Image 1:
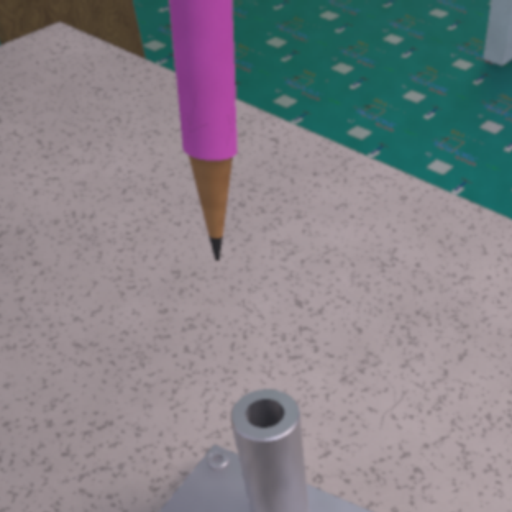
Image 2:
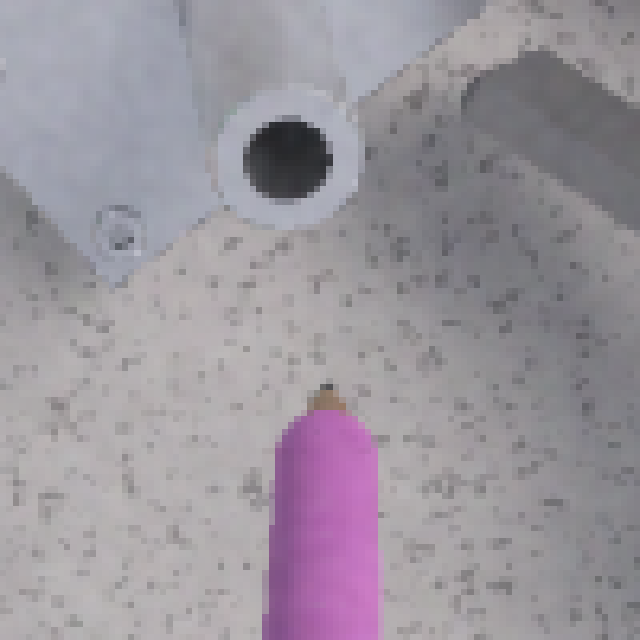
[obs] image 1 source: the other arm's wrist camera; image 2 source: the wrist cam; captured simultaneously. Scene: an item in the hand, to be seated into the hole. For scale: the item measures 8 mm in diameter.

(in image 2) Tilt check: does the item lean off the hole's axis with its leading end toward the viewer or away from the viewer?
away
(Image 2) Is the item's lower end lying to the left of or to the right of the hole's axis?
left
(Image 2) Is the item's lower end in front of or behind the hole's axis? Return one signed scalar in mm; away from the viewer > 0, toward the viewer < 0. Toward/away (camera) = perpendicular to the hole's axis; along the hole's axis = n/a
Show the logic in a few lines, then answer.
Image 2: leading end at (328,386), hole at (287,160)
Image 1: leading end at (217,259), hole at (265,413)
Let g be the gap along the axis, d the offset away from image 2's camera, and s the offset to the right in image 2
s ≈ -1.4 mm
In image 2 it looks 18.9 mm out along the axis: 0.39 g + 0.92 d + 0.01 s = 18.9
In image 1 it looks 26.1 mm out along the axis: 0.67 g - 0.34 d - 0.66 s = 26.1
Solving: g = 39.5 mm, d = 3.8 mm
Answer: 3.8
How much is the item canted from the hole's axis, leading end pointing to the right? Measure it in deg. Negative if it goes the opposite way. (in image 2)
5
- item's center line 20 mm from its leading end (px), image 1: (209,132)
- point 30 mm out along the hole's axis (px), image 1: (247,301)
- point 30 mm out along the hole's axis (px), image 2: (321,294)
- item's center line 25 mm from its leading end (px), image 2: (325,491)
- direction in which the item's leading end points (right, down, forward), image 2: [0.01, -0.37, 0.93]
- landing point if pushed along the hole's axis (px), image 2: (282,199)
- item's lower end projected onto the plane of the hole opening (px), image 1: (246,417)
